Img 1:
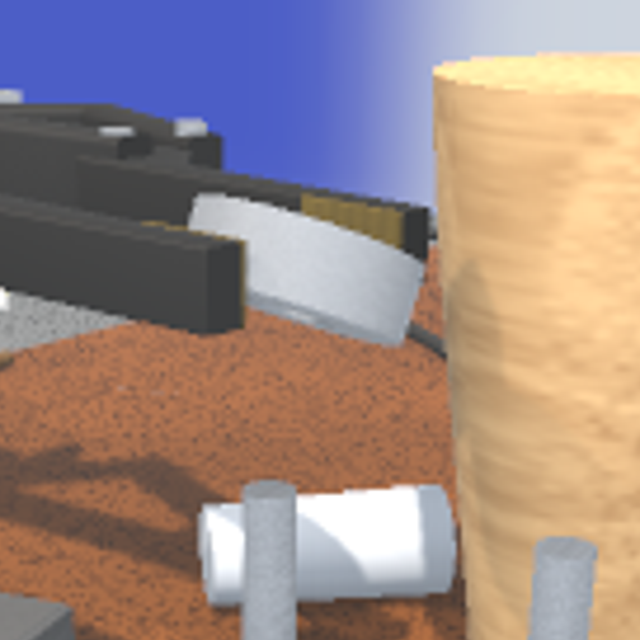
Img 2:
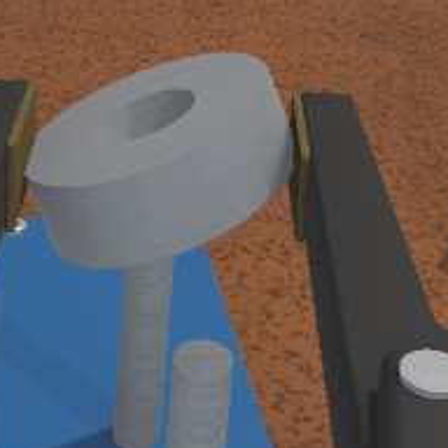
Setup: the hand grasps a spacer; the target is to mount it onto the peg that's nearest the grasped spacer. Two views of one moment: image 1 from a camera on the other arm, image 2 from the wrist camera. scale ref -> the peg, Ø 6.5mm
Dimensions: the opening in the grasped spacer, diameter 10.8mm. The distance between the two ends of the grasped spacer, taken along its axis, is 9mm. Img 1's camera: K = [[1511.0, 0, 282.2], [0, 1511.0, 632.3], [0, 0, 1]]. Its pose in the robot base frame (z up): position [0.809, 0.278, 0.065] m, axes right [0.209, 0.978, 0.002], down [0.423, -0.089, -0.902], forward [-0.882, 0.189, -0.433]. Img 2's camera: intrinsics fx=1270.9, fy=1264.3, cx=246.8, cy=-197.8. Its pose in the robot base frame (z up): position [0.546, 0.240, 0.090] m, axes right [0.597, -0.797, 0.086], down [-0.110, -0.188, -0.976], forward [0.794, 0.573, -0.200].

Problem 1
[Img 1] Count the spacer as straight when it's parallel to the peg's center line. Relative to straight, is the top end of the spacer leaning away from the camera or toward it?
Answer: It leans 17 degrees away from the camera.

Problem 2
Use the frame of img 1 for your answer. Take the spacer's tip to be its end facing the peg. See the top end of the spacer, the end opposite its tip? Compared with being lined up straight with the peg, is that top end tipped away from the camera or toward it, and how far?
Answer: Away from the camera, 17 degrees.

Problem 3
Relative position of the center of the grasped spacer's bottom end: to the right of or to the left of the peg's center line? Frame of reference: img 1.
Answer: right

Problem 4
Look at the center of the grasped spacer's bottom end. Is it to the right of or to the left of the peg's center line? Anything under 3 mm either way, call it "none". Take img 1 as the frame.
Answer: none

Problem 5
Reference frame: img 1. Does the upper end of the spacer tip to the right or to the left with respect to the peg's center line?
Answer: right

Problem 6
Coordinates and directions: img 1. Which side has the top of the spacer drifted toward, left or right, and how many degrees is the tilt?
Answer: Right, 17°

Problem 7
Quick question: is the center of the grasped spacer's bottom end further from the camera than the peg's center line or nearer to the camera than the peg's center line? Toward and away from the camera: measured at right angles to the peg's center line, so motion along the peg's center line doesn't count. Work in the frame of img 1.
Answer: further

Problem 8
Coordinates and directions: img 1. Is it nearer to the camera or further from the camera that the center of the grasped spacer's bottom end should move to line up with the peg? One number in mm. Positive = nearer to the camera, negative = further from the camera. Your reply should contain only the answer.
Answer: 4.0

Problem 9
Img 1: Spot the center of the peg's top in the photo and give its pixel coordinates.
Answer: (269, 490)

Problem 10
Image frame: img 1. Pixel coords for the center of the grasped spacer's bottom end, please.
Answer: (287, 312)

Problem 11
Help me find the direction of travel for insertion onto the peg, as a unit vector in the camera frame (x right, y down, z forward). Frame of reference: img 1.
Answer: [0.00, 0.90, 0.43]

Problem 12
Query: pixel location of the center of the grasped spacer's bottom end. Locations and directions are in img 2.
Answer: (175, 192)

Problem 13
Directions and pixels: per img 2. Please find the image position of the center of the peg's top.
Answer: (203, 358)

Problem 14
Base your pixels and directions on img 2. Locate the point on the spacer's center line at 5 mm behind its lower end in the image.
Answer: (159, 150)

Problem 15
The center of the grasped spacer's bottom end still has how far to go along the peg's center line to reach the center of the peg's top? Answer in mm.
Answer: 19.9 mm

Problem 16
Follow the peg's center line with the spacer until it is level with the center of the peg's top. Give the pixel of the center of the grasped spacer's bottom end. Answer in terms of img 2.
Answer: (161, 361)

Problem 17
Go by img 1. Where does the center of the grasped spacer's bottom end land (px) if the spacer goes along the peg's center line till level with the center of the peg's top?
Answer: (287, 478)
